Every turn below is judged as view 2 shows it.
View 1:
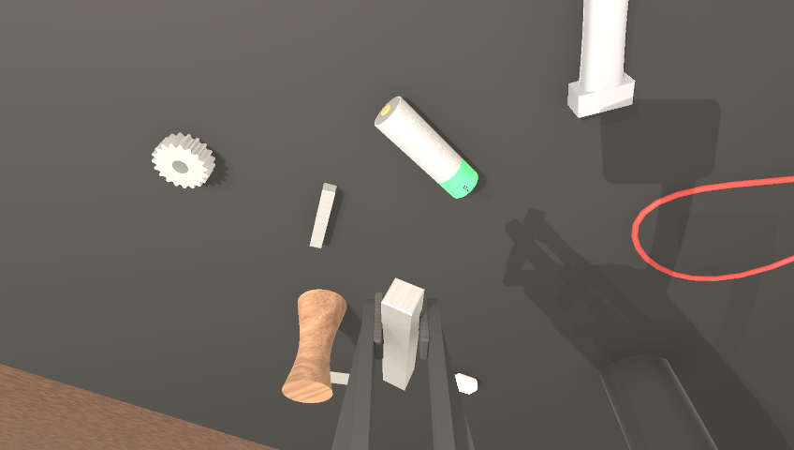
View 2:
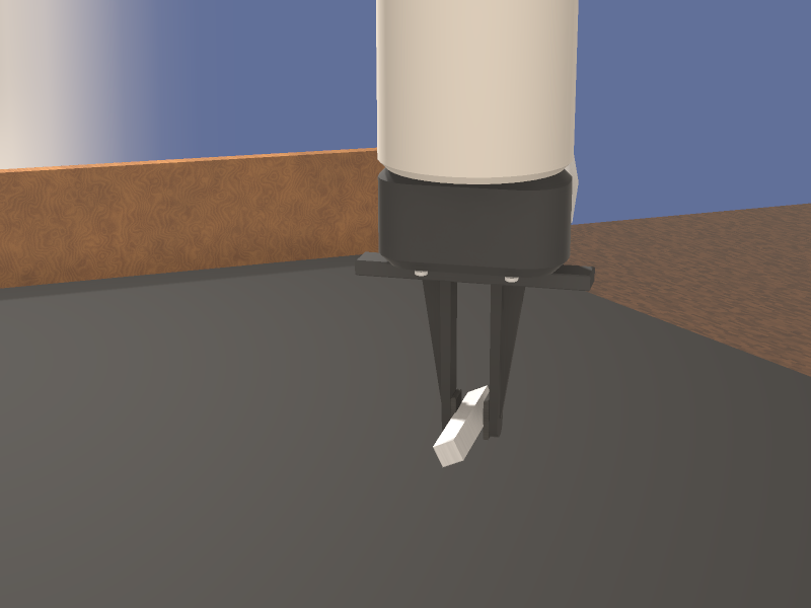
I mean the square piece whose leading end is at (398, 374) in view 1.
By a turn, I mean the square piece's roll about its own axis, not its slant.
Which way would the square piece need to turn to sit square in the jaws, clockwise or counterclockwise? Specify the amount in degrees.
Clockwise, 25 degrees
